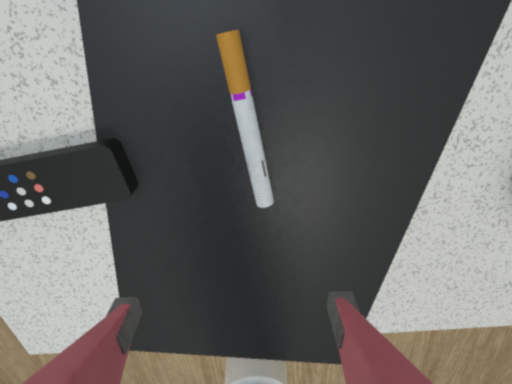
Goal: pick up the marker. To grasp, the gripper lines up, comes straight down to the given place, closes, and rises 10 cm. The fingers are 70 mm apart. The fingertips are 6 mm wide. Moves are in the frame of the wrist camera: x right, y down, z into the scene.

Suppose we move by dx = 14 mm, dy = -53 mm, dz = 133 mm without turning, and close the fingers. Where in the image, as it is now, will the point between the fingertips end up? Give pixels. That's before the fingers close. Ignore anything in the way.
(262, 178)

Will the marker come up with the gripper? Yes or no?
No

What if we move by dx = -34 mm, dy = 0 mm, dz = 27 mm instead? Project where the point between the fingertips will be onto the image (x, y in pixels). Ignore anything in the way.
(165, 280)

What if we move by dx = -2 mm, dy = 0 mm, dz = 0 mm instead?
(228, 302)
